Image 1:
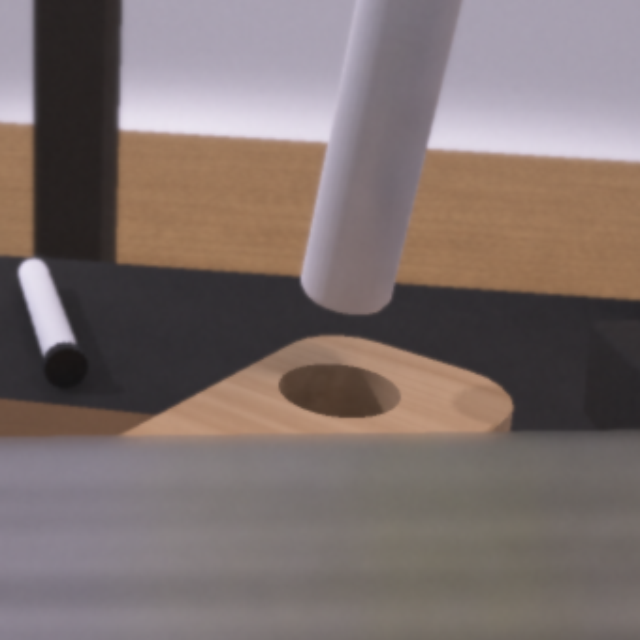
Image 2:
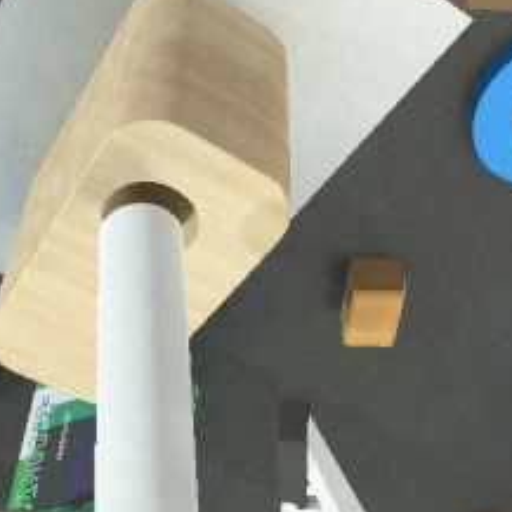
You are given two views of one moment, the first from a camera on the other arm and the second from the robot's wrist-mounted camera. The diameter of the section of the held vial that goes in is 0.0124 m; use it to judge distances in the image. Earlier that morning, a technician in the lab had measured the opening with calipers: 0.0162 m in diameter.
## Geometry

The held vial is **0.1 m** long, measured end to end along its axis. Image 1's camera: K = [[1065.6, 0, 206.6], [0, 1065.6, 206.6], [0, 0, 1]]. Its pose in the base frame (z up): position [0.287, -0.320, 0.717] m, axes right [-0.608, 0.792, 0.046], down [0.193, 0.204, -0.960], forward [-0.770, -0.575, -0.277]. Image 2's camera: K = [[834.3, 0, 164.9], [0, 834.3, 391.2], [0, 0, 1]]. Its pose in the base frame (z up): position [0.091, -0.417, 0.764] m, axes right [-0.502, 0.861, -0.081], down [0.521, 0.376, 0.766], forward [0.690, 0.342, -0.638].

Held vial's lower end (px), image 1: [344, 293]
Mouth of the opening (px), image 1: [339, 389]
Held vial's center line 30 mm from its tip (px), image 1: [390, 84]
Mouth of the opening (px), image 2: [149, 222]
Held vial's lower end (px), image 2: [141, 230]
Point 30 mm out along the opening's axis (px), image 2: [130, 357]
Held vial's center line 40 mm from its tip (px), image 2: [145, 469]
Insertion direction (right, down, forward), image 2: [0.08, -0.77, 0.64]
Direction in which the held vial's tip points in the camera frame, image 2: [-0.03, -0.85, 0.53]
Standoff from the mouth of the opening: 10.9 mm
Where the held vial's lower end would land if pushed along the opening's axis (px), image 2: [147, 185]
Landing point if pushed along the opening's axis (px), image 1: [338, 366]

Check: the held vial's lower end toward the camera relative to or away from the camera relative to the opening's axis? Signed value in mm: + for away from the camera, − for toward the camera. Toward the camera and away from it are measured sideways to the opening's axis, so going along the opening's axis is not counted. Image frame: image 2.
-7.1

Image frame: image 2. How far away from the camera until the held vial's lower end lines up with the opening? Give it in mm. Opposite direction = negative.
7.1

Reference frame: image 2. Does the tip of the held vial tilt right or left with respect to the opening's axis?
Left

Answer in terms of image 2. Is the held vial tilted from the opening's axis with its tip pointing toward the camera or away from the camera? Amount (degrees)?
Toward, 7 degrees

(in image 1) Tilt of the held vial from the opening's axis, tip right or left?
Left

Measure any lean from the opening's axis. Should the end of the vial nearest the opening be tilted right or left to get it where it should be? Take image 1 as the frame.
right

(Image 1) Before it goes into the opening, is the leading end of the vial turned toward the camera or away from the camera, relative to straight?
away

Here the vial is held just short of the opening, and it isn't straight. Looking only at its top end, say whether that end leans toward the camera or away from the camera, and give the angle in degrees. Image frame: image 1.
Toward the camera, 7°
